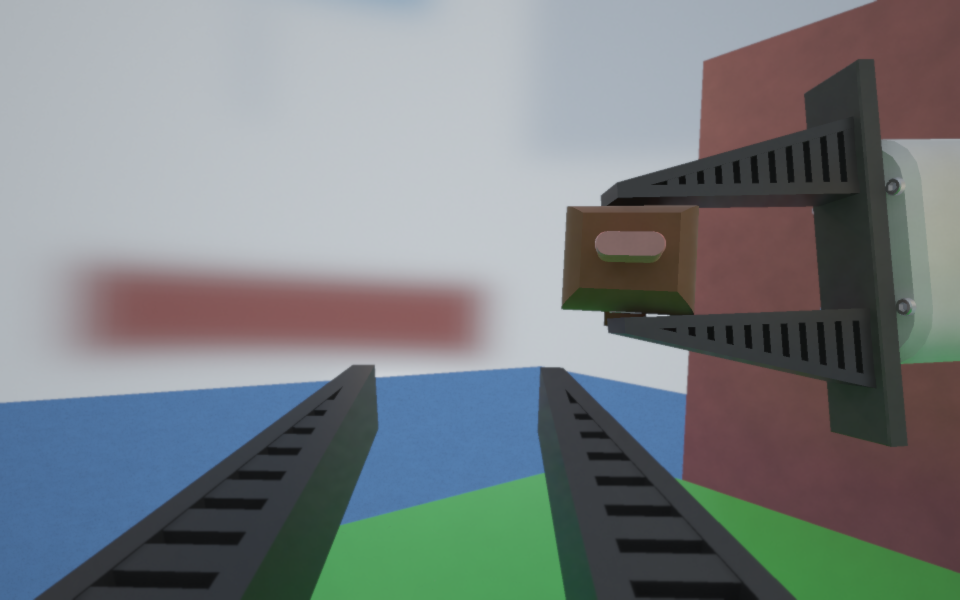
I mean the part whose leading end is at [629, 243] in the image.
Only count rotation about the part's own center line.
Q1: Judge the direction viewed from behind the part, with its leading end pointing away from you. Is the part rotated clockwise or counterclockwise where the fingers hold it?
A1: counterclockwise

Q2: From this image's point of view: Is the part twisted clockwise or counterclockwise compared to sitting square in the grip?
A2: clockwise

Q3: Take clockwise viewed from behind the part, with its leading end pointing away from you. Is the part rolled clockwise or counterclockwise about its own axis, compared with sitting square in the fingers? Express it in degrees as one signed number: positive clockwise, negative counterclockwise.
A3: -5.8
